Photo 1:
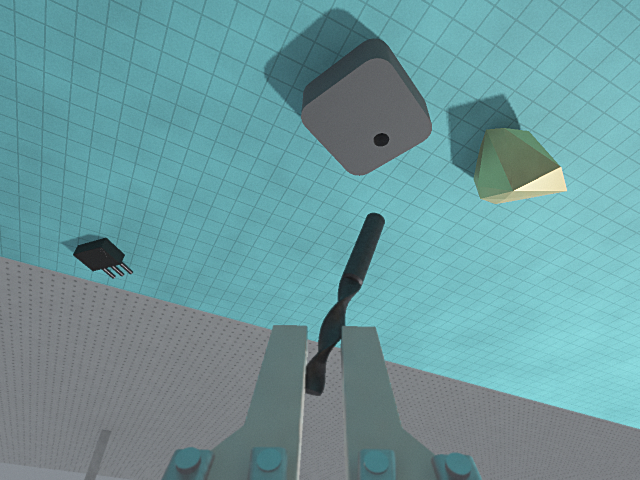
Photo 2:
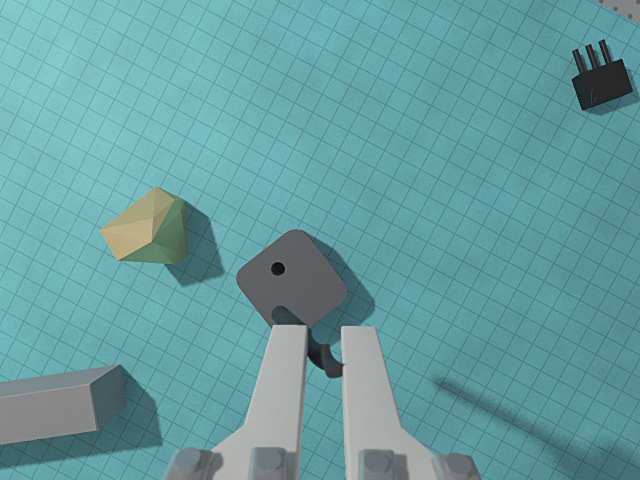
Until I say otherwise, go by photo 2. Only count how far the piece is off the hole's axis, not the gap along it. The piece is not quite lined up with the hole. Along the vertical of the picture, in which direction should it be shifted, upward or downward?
Upward

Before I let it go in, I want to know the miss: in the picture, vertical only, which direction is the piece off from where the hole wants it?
Down

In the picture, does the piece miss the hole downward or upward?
It misses downward in the picture.

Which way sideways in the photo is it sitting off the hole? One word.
right

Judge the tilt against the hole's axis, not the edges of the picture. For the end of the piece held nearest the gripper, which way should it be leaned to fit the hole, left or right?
left
